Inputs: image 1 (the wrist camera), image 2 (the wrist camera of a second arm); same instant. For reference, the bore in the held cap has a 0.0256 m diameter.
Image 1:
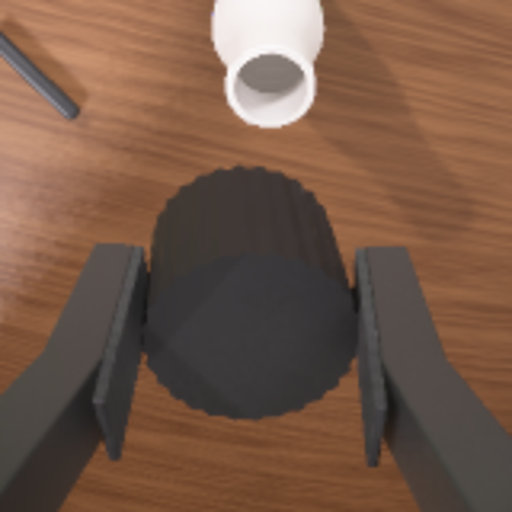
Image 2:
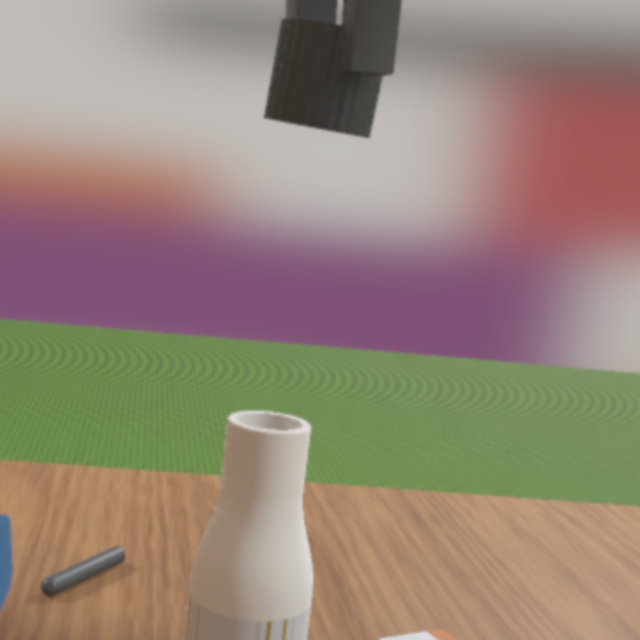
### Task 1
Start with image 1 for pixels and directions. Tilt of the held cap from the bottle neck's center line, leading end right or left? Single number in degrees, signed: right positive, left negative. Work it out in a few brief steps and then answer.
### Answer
Leading end at (242, 246)
20 mm back along its center line: (250, 321)
If it were straight, that would be at (241, 328)
The difference has a component of 9.1 px right
At about 7.26 px/mm, that's 9.1 / 7.26 = 1.3 mm
Its back end leans asin(1.3 / 20) = 4° that way, so its leading end points left
So: -4

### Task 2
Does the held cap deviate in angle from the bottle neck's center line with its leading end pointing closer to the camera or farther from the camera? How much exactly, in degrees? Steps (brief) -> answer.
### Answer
Leading end at (242, 246)
20 mm back along its center line: (250, 321)
If it were straight, that would be at (241, 328)
The difference has a component of 7.2 px closer to the camera
At about 5.3 px/mm, that's 7.2 / 5.3 = 1.4 mm
Its back end leans asin(1.4 / 20) = 4° that way, so its leading end points farther from the camera
So: 4° farther

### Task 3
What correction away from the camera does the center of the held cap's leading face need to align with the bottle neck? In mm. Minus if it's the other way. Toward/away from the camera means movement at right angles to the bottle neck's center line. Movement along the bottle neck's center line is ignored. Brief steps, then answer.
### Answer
Image 1: leading end at (242, 246), bottle neck at (270, 88)
Image 2: leading end at (316, 128), bottle neck at (269, 421)
Let g be the gap along the axis, d the offset away from image 1's camera, and s the offset to the right in image 1
s ≈ -5.9 mm
In image 1 it looks 25.4 mm out along the axis: 0.4 g + 0.92 d + 0.04 s = 25.4
In image 2 it looks 79.6 mm out along the axis: 0.97 g - 0.09 d - 0.22 s = 79.6
Solving: g = 80.1 mm, d = -7.0 mm
So: 7.0
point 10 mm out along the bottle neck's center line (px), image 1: (271, 103)
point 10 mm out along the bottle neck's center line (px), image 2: (273, 386)
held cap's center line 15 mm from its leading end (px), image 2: (327, 70)
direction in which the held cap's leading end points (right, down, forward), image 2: [-0.18, 0.94, 0.30]
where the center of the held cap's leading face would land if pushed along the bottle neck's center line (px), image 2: (283, 416)
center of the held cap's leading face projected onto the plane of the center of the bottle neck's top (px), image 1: (247, 64)
